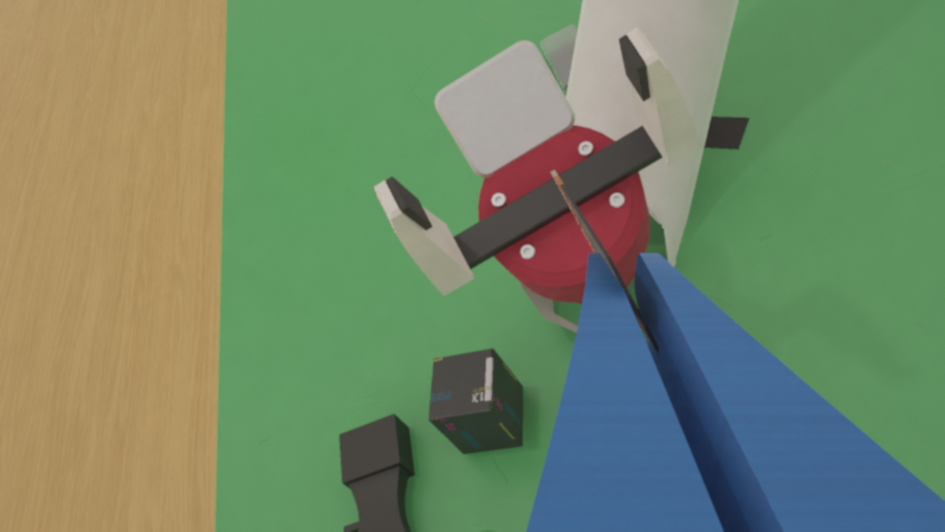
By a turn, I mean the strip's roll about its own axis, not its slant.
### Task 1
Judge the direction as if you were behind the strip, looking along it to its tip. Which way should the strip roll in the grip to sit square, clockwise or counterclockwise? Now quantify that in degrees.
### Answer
29° clockwise
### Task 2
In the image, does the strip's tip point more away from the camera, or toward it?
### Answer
away
